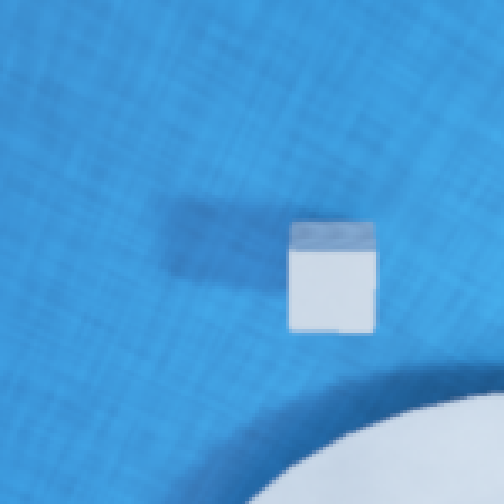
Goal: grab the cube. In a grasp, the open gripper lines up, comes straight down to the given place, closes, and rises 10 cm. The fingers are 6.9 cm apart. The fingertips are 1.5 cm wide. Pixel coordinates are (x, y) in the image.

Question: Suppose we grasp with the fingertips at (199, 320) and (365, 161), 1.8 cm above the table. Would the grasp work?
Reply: No.
